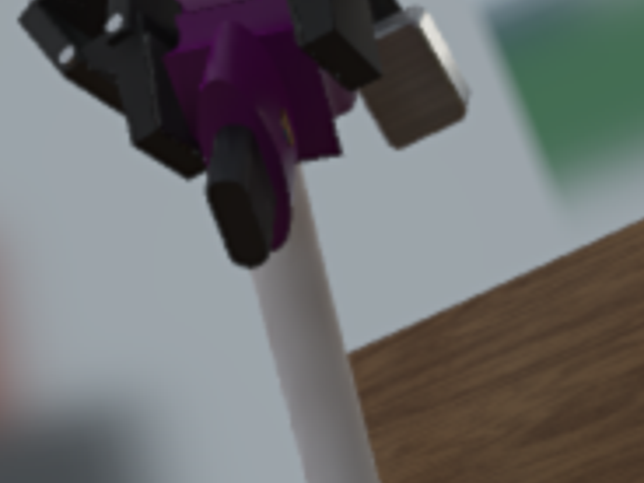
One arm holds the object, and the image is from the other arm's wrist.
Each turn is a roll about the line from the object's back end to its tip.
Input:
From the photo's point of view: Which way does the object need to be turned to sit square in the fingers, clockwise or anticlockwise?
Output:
anticlockwise
